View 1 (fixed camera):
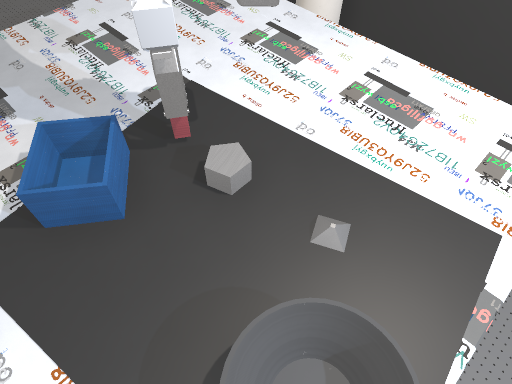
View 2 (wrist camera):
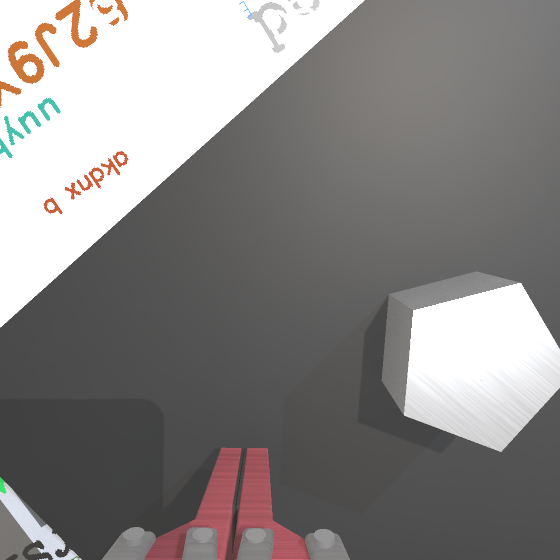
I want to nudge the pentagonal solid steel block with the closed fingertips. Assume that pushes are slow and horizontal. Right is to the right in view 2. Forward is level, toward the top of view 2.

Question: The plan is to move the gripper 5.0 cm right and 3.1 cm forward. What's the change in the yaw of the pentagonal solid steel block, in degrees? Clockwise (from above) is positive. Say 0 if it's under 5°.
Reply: 0

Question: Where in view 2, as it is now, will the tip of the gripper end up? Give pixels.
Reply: (403, 380)

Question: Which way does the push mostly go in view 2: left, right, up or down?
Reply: right

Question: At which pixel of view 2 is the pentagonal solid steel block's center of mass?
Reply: (462, 353)
